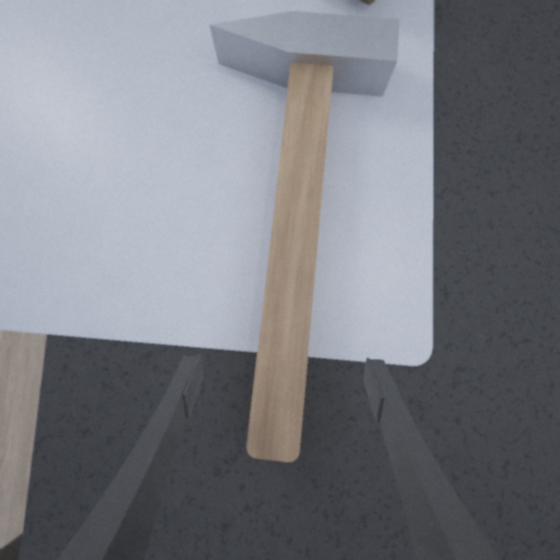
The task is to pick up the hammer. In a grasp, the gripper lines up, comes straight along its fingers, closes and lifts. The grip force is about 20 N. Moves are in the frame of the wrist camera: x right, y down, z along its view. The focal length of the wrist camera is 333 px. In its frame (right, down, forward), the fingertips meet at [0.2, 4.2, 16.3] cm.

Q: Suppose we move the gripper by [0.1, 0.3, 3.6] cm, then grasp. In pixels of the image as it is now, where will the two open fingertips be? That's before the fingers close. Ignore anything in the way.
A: [218, 354] and [350, 357]

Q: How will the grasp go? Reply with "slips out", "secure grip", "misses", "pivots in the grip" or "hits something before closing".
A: pivots in the grip

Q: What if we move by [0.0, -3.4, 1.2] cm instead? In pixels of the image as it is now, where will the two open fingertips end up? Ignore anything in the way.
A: [207, 294] and [358, 296]

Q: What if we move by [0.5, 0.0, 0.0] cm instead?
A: [213, 365] and [375, 368]
